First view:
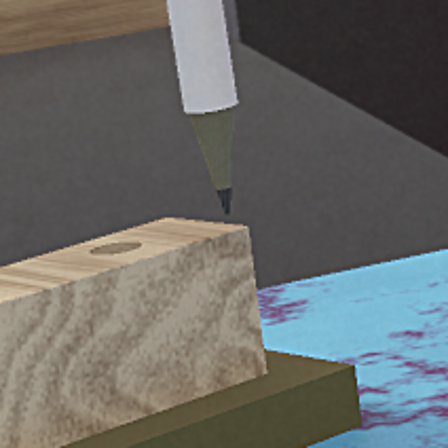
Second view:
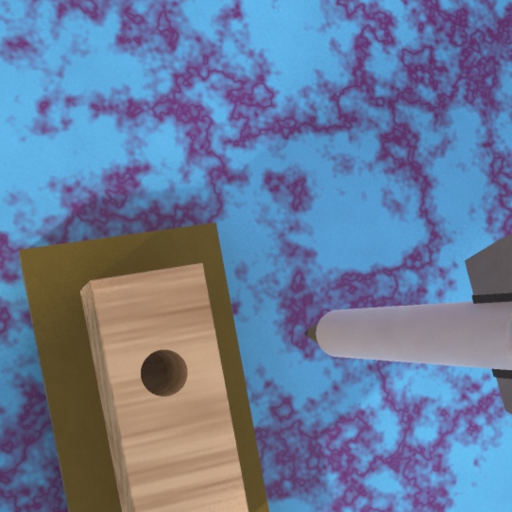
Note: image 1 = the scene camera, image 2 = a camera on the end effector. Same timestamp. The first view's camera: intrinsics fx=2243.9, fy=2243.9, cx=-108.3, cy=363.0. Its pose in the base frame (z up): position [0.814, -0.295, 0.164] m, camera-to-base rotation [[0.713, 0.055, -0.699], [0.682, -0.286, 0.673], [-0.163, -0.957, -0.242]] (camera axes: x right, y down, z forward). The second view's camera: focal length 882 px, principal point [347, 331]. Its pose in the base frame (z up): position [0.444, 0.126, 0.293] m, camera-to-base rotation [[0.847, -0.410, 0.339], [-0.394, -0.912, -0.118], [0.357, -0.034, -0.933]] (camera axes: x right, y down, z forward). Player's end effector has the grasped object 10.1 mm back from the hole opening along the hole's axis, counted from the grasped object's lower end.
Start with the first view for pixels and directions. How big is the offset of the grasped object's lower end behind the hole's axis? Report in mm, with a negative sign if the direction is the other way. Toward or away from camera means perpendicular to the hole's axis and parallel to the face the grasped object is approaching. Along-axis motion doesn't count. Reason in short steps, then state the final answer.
Leading end at [227, 214], hole at [115, 248]
Gap along the axis ≈ 10.1 mm
Pushed straight in, it lands at [233, 258]
Its miss has a component of 26.1 px toward the viewer
Scale that way ≈ 0.92 px/mm
Offset = 26.1 / 0.92 = 28.4 mm
=> -28.4
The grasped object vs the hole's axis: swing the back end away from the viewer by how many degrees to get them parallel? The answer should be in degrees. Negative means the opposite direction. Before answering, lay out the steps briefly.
If it were straight, the grasped object would be seen about 78° from end-on
It's seen about 77° from end-on
Its back end leans 78 - 77 = 1° toward the viewer, so its leading end points away from the viewer
=> 1
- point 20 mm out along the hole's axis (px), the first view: [104, 165]
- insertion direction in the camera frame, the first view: [0.16, 0.96, 0.24]
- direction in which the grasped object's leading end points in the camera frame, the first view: [0.19, 0.95, 0.26]
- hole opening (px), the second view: [164, 373]
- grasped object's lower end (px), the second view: [306, 333]
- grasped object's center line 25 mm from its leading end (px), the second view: [338, 333]
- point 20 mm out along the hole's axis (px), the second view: [177, 373]
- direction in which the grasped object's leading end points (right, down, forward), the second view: [-0.37, 0.00, 0.93]
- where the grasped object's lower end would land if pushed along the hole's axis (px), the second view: [295, 334]
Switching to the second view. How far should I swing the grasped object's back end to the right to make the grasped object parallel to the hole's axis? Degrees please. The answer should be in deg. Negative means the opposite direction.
-1
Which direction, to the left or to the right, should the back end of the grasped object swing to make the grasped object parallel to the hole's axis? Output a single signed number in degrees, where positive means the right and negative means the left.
-1
